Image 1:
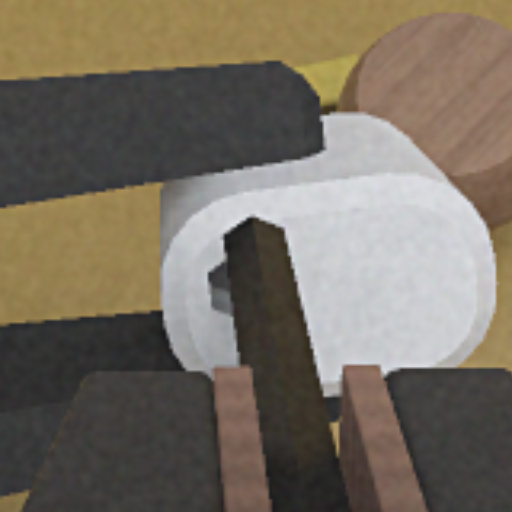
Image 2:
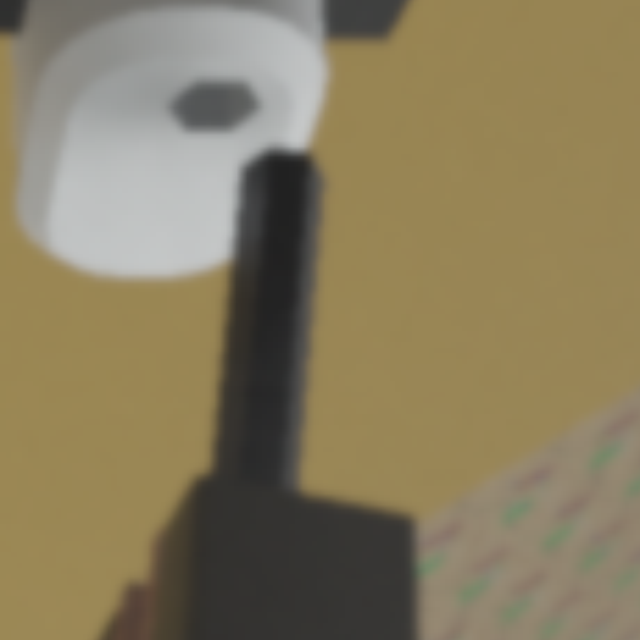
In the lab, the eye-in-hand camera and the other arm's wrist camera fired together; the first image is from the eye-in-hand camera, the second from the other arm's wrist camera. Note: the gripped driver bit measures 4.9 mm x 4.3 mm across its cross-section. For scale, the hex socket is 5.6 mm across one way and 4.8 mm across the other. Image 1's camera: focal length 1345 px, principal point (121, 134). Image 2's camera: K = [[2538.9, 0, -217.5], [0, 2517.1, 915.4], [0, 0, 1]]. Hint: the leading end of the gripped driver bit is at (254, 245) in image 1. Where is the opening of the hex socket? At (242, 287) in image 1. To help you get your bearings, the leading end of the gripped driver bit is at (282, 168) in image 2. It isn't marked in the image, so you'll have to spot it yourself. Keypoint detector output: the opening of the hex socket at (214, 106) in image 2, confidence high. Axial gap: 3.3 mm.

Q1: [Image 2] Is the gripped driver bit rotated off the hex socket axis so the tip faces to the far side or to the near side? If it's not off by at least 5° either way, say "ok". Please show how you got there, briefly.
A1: Tip at (282, 168)
10 mm back along its center line: (269, 313)
If it were straight, that would be at (294, 316)
The difference has a component of 4.8 px to the near side
At about 9.81 px/mm, that's 4.8 / 9.81 = 0.5 mm
Its rear end leans asin(0.5 / 10) = 3° that way, so its tip points to the far side
So: ok
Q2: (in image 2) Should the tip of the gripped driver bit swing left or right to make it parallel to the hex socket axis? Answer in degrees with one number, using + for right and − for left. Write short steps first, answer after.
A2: Tip at (282, 168)
10 mm back along its center line: (269, 313)
If it were straight, that would be at (294, 316)
The difference has a component of 24.2 px left
At about 18.3 px/mm, that's 24.2 / 18.3 = 1.3 mm
Its rear end leans asin(1.3 / 10) = 7° that way, so its tip points right
So: -7
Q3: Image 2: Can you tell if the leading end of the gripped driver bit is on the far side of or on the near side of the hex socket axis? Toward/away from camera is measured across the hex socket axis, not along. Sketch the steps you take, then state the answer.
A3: Image 2: tip at (282, 168), hex socket at (214, 106)
Image 1: tip at (254, 245), hex socket at (242, 287)
Let g be the gap along the axis, d the offset away from image 2's camera, and s the offset to the right in image 2
s ≈ 3.6 mm
In image 2 it looks 3.8 mm out along the axis: 0.8 g + 0.6 d - 0.01 s = 3.8
In image 1 it looks 1.4 mm across the axis (right is positive): 0.99 d - 0.16 s = 1.4
Solving: g = 3.3 mm, d = 2.0 mm
So: far side
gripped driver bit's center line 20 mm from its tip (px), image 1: (280, 390)
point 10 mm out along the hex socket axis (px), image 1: (252, 332)
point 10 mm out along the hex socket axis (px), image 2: (224, 253)
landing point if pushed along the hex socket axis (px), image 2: (279, 120)
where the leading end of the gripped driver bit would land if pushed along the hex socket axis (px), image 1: (251, 233)
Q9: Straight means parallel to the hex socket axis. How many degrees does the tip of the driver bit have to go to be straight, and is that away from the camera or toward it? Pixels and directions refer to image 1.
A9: 8°, away from the camera
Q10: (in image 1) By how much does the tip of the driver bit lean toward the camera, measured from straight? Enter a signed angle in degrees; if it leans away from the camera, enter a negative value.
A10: 8°
